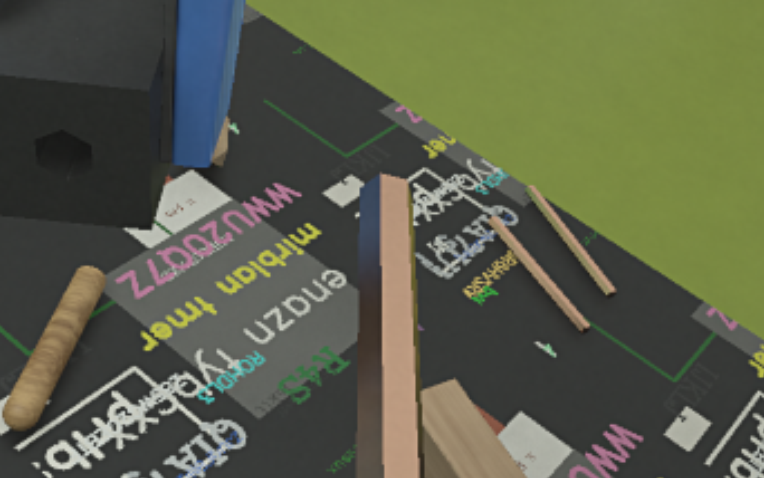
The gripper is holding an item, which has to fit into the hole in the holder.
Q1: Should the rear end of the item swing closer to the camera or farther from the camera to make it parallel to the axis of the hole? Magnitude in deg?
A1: farther, 1°

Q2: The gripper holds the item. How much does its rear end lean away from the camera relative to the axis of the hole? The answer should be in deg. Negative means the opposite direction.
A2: -1

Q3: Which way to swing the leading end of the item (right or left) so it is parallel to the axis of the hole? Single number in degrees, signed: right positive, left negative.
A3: 2

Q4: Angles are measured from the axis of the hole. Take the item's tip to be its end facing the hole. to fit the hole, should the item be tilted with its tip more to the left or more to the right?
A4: right

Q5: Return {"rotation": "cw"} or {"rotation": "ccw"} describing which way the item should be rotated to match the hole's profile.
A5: {"rotation": "cw"}
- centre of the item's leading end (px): (386, 192)
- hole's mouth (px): (64, 155)
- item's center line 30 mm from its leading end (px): (390, 434)
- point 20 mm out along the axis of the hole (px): (7, 298)
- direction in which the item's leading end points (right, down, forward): [-0.03, -0.62, 0.78]
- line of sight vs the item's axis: 39°
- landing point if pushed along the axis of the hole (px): (386, 174)
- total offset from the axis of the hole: 31.8 mm
